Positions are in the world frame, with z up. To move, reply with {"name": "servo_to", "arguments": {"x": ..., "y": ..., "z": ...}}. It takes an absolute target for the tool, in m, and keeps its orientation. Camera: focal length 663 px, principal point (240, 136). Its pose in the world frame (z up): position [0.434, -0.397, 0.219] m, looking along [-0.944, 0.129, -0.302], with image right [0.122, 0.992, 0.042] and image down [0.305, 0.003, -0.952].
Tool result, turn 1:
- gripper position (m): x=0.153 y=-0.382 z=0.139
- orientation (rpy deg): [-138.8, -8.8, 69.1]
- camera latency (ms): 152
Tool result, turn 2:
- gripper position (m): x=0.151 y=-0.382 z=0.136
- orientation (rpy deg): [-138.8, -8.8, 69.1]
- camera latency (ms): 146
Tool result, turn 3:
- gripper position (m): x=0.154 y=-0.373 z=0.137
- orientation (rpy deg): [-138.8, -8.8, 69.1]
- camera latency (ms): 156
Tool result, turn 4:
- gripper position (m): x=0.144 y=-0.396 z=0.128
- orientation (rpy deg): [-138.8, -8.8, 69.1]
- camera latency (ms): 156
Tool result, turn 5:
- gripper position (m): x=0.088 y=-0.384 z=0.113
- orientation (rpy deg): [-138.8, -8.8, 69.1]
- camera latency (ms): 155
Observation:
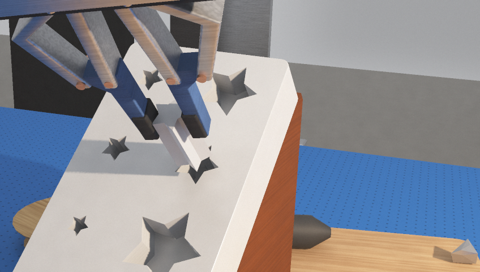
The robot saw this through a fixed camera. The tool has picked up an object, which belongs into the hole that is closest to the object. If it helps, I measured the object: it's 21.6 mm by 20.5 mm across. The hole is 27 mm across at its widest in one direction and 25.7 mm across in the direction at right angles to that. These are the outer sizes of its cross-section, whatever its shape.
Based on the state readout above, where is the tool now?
x=0.088 y=-0.384 z=0.113
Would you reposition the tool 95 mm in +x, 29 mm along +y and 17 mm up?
{"name": "servo_to", "arguments": {"x": 0.183, "y": -0.355, "z": 0.130}}
